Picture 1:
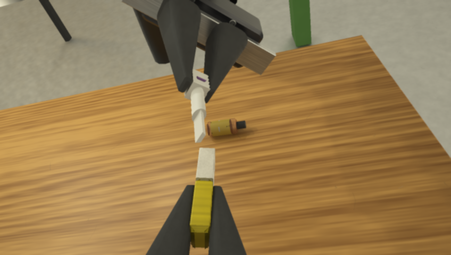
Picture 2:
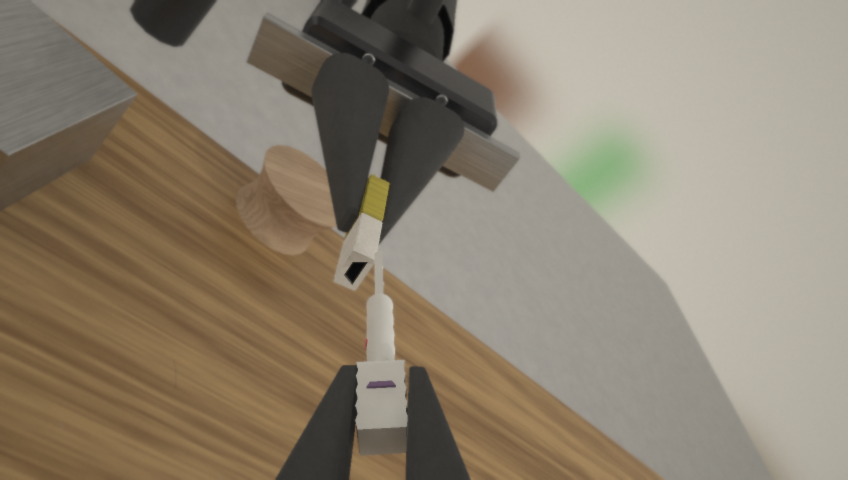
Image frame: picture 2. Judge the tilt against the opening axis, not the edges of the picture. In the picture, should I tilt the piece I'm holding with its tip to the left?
No

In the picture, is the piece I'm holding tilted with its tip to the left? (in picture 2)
Yes

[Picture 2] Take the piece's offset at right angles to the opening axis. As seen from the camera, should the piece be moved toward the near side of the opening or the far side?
far

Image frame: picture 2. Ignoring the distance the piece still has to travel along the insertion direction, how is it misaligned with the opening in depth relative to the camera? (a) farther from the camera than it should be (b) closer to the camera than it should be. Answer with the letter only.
b

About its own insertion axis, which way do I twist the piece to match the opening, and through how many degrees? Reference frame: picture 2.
Clockwise, through 28.5 degrees.

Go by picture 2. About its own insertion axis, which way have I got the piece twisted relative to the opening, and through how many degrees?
Counterclockwise, through 28.5 degrees.

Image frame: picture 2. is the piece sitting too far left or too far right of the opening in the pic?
too far right

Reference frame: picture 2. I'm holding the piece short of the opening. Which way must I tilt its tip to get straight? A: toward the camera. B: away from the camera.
B
